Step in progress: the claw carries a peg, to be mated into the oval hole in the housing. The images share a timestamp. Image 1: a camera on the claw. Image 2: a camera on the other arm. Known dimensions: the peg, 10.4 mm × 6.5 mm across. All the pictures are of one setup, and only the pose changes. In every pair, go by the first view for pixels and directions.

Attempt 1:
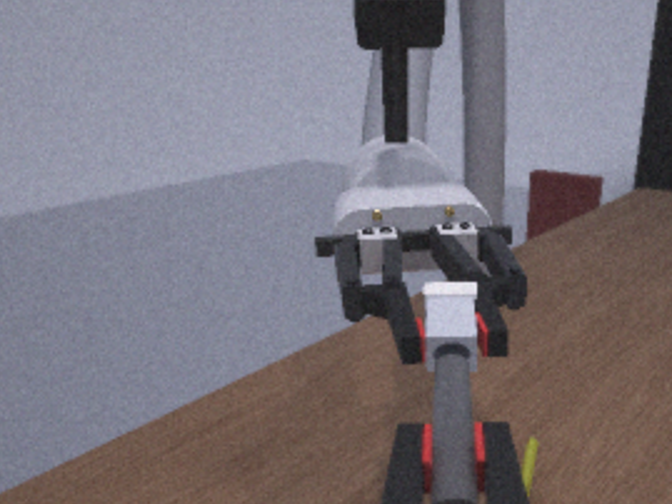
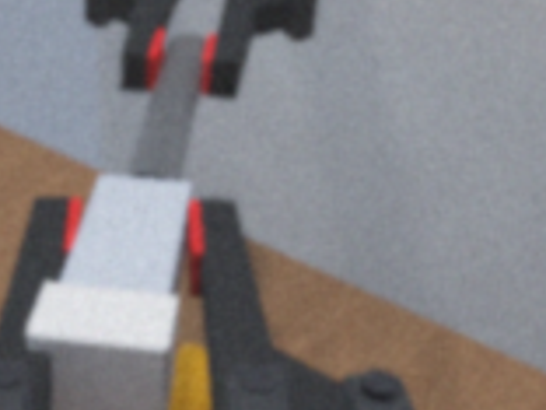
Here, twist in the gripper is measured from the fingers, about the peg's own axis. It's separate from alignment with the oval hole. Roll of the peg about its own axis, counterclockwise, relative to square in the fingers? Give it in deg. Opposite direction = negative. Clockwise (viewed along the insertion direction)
0.0
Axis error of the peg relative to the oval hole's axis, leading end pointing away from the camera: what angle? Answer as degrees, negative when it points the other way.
0.0
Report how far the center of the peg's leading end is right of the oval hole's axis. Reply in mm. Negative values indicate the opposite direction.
0.0
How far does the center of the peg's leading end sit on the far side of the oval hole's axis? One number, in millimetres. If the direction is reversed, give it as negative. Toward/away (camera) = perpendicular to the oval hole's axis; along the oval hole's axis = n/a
0.0
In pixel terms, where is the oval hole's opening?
(451, 354)
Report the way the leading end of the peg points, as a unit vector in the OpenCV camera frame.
[0.00, -0.48, 0.88]
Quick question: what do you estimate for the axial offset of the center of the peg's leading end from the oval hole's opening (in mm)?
6.9 mm

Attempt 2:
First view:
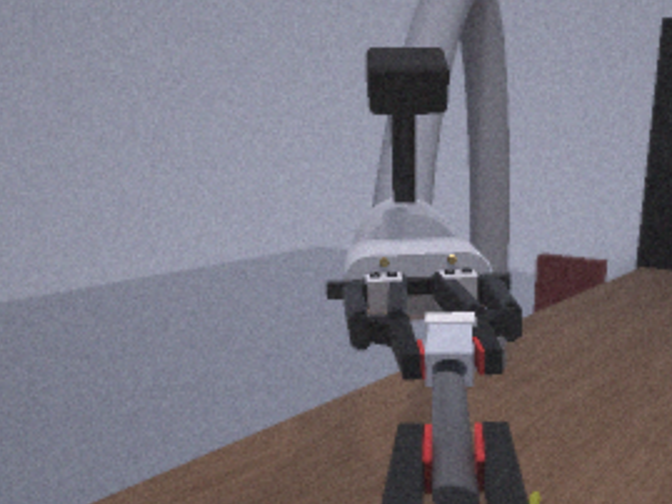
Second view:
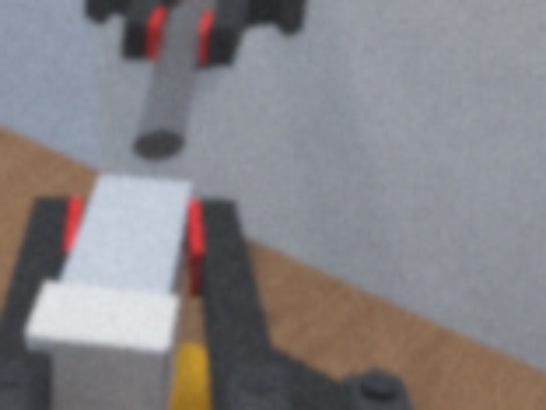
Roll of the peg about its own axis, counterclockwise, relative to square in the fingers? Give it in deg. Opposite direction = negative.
-15.7
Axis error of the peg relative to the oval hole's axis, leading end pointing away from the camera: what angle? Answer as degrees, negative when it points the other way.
0.2
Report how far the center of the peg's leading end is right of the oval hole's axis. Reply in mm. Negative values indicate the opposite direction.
-0.1
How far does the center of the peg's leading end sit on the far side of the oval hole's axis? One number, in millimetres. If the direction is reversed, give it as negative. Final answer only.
-2.9
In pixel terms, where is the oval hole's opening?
(449, 370)
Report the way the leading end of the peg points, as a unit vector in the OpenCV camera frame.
[-0.01, -0.36, 0.93]
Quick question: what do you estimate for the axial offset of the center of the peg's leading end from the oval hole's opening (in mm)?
18.5 mm

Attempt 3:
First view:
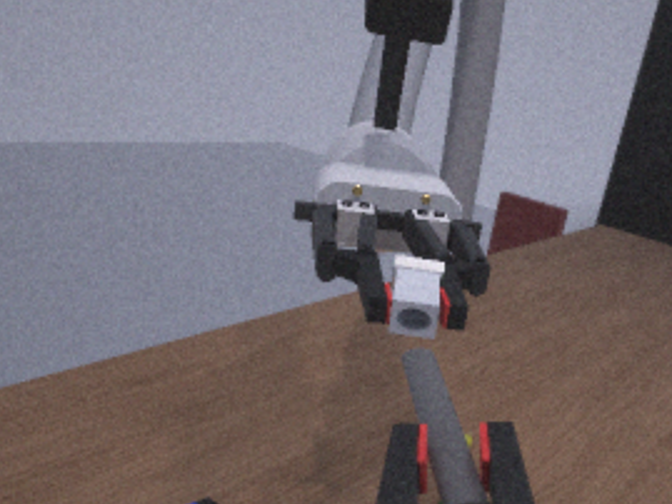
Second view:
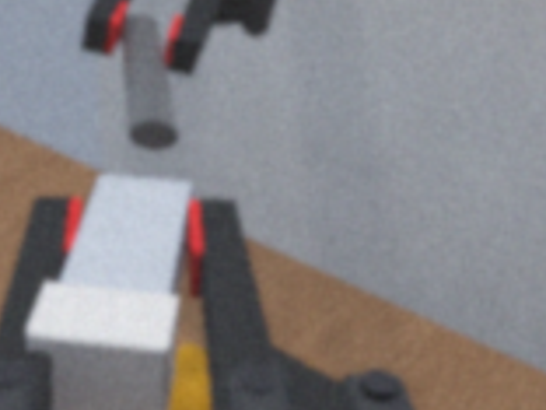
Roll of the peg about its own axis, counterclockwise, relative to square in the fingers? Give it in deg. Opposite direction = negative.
-5.7
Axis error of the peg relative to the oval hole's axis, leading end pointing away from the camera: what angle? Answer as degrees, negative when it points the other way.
-3.1
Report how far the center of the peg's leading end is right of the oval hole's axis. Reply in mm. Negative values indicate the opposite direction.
2.3
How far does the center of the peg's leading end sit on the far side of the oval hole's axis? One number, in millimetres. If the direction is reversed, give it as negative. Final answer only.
0.6
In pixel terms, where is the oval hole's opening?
(413, 319)
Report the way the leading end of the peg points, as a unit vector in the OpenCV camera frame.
[-0.18, -0.52, 0.84]
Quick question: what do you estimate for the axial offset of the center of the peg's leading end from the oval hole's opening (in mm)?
28.9 mm
